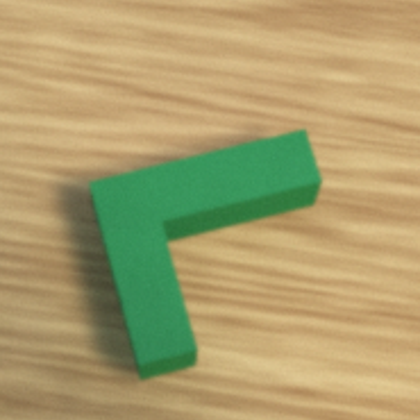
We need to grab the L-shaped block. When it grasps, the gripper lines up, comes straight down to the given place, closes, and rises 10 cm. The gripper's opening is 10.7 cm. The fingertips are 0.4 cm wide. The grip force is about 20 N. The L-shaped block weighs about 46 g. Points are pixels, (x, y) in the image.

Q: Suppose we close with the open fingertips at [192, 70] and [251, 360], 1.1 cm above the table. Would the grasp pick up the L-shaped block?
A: Yes.
